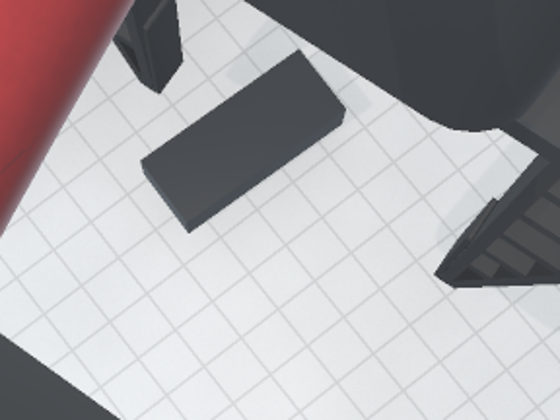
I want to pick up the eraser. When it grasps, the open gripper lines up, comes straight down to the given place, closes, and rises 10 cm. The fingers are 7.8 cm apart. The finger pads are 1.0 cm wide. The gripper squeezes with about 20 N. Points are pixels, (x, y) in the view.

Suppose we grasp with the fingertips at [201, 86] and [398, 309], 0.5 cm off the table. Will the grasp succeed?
Yes
